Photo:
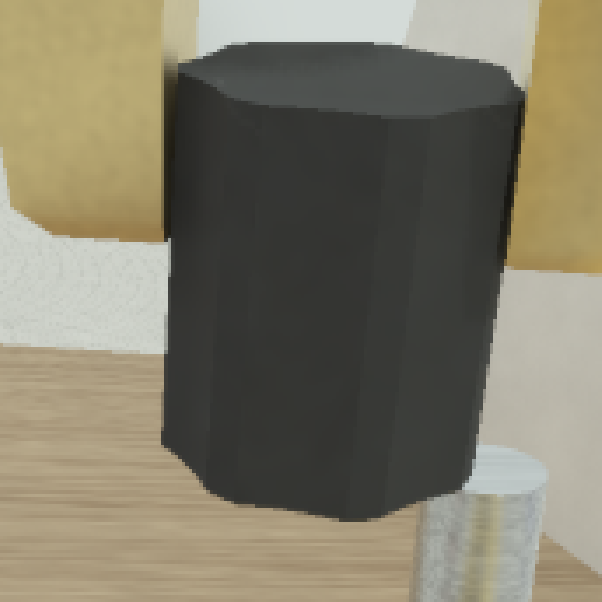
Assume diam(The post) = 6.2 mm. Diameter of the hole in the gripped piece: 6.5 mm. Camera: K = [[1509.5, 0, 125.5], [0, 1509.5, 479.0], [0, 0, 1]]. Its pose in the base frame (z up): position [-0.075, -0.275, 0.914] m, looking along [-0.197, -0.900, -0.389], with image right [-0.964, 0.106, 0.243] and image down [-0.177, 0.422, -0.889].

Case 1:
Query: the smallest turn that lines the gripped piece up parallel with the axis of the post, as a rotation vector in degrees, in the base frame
[2, 1, -1]
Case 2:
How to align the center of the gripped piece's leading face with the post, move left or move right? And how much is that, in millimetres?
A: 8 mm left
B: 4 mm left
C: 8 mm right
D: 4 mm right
C
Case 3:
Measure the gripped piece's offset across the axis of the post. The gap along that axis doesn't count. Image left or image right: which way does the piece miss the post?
Image left
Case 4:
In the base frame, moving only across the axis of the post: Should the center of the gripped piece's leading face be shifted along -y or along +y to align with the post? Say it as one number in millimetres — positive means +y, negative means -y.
-2
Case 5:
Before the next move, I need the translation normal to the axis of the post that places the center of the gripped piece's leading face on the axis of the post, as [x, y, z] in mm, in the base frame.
[-9.0, -2.2, 2.1]
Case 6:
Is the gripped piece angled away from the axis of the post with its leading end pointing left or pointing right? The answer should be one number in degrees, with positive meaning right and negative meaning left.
-1
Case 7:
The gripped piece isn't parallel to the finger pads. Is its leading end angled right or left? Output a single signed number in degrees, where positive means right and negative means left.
-1
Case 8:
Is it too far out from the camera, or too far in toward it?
Too far in toward the camera, 5 mm.
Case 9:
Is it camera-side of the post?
Yes.
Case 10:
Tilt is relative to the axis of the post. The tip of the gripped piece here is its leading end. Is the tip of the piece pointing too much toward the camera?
No
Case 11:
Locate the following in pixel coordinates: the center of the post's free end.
[485, 467]
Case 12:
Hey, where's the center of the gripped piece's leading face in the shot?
[316, 450]
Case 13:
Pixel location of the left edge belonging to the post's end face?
[422, 461]
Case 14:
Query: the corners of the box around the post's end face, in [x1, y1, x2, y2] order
[422, 443, 548, 494]
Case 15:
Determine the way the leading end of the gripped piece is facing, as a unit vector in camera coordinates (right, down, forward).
[-0.03, 0.89, 0.46]
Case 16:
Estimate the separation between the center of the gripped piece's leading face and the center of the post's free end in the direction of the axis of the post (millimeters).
2 mm
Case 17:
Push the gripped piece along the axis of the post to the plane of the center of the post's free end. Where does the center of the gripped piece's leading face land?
[312, 493]
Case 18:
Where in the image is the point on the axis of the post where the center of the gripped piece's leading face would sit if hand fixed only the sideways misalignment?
[490, 426]
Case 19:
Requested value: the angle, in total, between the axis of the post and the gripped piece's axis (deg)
2°
